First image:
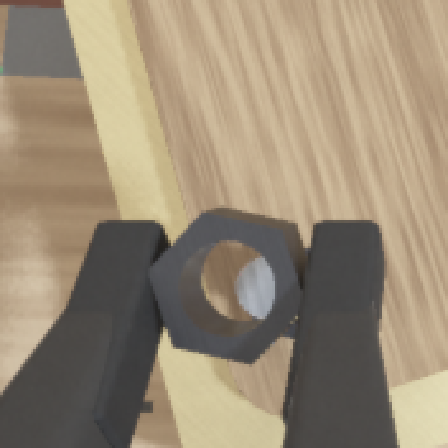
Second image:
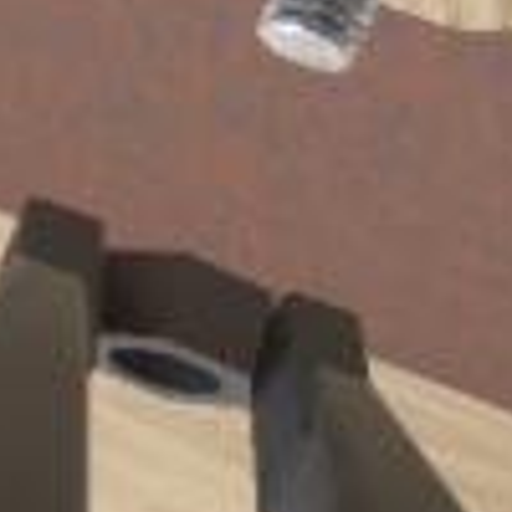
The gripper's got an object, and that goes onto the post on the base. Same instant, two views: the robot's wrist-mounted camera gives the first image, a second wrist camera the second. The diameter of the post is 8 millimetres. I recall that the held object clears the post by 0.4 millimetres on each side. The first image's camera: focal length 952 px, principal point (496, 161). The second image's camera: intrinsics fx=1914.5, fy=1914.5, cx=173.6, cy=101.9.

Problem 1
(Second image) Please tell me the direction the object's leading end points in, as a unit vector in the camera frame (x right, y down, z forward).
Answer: [0.27, -0.87, 0.41]
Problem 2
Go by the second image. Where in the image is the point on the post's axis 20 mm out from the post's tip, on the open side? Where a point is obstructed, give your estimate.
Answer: (204, 290)
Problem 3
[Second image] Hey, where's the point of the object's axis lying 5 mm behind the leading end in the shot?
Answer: (171, 348)
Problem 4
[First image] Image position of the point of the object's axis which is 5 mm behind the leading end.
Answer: (232, 285)
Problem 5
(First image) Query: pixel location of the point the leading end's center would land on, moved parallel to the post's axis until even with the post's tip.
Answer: (277, 284)
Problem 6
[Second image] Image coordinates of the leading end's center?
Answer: (190, 285)
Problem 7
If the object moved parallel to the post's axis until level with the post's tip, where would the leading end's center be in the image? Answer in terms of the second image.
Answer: (289, 44)
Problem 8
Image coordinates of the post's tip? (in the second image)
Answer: (303, 49)
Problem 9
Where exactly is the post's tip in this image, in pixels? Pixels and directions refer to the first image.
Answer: (268, 286)
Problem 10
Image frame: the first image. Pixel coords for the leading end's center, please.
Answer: (246, 277)
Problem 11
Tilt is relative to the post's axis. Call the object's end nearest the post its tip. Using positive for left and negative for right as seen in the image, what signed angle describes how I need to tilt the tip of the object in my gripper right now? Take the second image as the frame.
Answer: -6°
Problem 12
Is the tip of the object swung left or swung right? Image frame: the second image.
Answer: It's swung left.
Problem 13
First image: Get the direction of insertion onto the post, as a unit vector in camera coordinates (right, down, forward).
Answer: [-0.07, 0.16, 0.98]
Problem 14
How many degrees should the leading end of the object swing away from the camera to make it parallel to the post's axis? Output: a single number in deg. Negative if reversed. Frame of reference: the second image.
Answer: -10
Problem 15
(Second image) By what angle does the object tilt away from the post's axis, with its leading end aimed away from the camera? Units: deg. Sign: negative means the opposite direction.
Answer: 10
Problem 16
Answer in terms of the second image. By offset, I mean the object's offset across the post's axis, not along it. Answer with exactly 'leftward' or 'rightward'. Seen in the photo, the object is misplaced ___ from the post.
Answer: leftward
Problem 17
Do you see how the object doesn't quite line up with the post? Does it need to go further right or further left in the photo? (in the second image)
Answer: It needs to go further right.
